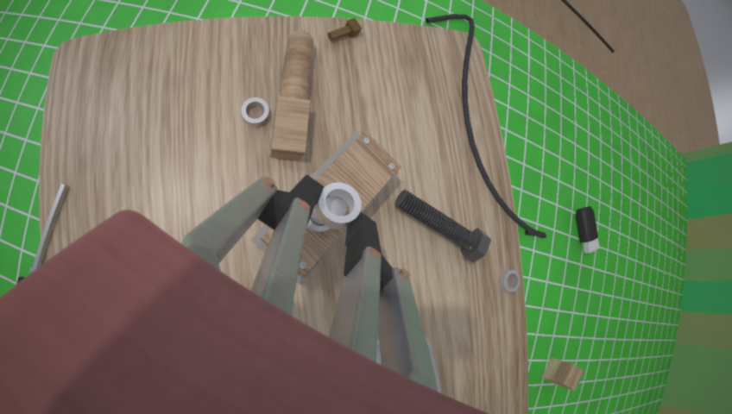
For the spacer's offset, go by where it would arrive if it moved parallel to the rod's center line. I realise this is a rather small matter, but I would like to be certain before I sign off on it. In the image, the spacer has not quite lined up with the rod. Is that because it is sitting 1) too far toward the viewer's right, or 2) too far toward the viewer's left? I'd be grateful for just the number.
2
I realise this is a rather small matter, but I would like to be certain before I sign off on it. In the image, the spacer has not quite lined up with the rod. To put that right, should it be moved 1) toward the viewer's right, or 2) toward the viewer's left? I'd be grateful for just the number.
1
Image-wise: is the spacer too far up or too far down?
Too far down
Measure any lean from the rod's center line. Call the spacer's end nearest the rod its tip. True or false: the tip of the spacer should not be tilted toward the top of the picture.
False
